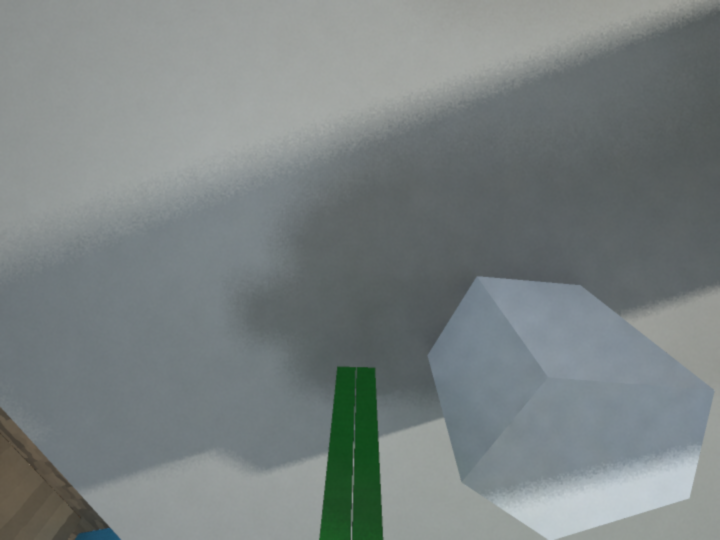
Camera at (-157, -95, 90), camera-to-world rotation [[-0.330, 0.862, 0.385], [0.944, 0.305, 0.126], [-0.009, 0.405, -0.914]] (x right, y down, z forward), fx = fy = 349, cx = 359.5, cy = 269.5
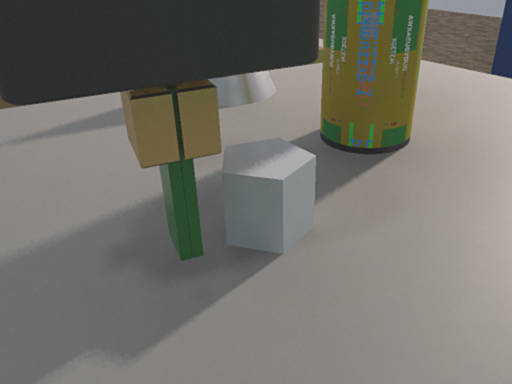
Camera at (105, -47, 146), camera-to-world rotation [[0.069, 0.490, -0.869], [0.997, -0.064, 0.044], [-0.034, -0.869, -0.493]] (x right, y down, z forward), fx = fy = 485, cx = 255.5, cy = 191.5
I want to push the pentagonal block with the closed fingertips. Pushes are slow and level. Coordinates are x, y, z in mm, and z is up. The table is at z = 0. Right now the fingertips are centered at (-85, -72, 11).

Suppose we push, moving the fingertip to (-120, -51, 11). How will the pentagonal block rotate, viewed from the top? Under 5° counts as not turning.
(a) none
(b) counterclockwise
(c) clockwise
c

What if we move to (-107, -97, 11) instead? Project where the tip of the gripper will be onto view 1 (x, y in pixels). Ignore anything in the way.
(292, 312)

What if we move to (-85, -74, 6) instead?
(349, 384)

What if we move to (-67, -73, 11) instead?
(335, 437)

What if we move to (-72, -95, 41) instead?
(235, 514)
